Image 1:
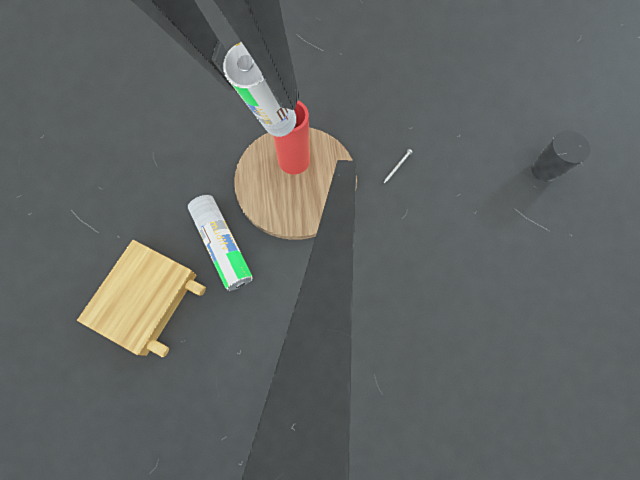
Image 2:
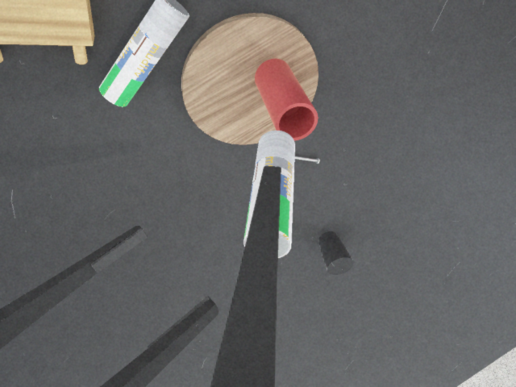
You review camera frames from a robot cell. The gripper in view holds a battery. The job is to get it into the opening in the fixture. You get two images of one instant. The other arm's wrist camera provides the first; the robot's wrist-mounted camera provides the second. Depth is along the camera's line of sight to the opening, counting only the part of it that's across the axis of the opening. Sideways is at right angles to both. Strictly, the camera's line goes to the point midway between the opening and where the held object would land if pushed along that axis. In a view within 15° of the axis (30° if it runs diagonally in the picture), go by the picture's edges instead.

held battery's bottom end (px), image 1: [279, 120]
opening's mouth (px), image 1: [289, 115]
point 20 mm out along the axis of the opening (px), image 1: [286, 93]
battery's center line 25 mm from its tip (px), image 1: [269, 103]
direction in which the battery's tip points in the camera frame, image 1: [0.10, 0.03, 0.99]
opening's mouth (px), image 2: [296, 122]
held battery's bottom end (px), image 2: [276, 145]
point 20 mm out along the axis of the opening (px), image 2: [308, 144]
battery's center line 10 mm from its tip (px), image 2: [275, 157]
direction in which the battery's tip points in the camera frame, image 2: [0.11, -0.67, 0.73]
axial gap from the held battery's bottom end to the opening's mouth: 16 mm
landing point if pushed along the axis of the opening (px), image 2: [269, 128]
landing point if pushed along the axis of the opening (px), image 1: [282, 136]

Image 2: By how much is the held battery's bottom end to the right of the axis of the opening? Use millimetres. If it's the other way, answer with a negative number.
-14

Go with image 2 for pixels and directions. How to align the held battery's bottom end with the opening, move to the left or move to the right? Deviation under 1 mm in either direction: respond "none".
right

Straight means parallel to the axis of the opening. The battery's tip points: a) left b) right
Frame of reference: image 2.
b
